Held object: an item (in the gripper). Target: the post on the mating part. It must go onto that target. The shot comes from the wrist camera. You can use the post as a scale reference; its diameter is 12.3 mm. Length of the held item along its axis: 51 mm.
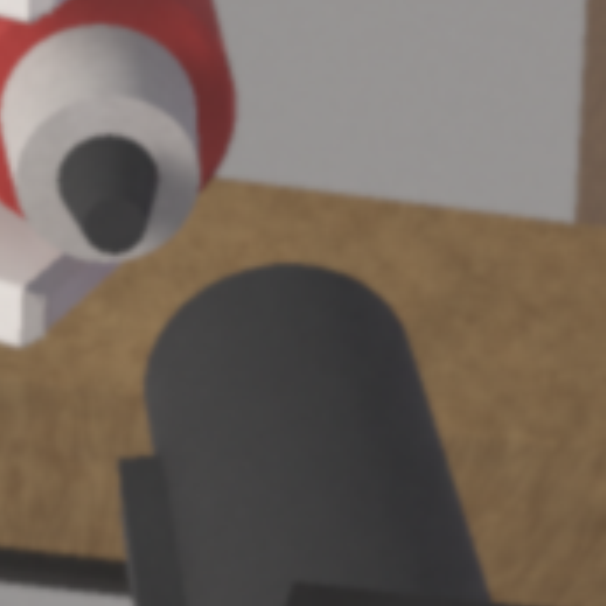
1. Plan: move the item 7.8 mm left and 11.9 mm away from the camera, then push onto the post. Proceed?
No. That move goes the wrong way. Tilt the item's back end 2.2° toward the camera, pivoting on its leading end. Shift the item 7.8 mm left and 11.9 mm toward the camera. Then slide it straight on.
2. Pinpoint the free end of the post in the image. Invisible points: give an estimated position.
[114, 226]
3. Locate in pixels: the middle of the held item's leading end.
[278, 378]
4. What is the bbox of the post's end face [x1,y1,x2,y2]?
[83, 198, 146, 254]
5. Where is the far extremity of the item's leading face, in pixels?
[298, 488]
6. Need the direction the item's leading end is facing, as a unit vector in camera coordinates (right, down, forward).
[-0.14, -0.55, 0.82]
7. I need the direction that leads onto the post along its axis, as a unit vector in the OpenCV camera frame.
[-0.14, -0.52, 0.84]
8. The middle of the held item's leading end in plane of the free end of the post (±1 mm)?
Yes
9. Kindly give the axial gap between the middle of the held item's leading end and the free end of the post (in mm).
0.5 mm
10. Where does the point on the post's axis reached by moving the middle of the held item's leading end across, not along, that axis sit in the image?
[115, 230]
